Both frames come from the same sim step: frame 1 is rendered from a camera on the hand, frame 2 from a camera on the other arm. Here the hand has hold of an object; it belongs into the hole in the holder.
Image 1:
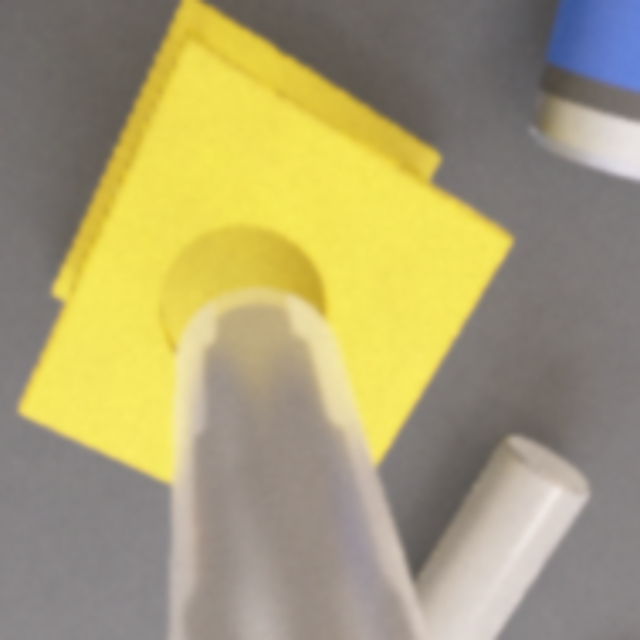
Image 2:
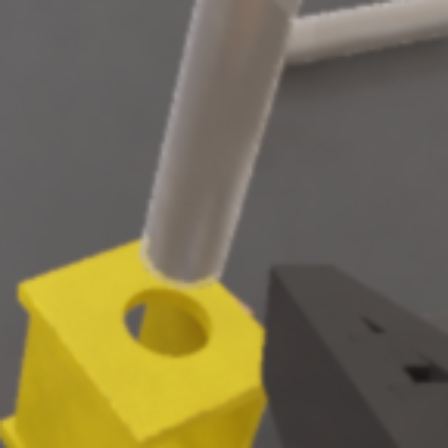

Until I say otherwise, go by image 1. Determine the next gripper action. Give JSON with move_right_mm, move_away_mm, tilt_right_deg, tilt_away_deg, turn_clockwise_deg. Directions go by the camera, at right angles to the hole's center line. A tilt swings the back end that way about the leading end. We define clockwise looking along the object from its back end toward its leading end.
{"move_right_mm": -0.7, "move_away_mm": -0.5, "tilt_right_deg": 0, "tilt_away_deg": 0, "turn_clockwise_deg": 0}
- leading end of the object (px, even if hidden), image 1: (259, 368)
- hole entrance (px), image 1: (245, 312)
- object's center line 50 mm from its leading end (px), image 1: (287, 574)
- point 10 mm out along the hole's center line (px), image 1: (248, 336)
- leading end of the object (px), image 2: (180, 262)
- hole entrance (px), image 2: (167, 321)
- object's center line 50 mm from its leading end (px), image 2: (227, 81)
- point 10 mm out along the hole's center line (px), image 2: (175, 292)
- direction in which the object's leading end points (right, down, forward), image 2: [-0.10, 0.80, 0.59]
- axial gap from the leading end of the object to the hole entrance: 20.1 mm
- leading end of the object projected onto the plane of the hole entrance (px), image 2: (164, 322)
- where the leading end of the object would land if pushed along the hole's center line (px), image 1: (250, 315)
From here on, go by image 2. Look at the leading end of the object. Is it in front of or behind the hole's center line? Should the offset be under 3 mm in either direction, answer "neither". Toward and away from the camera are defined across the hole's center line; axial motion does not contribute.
neither
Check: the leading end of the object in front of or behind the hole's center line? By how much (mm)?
in front, 0.6 mm
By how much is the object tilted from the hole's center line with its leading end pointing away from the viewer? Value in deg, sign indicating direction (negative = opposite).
0
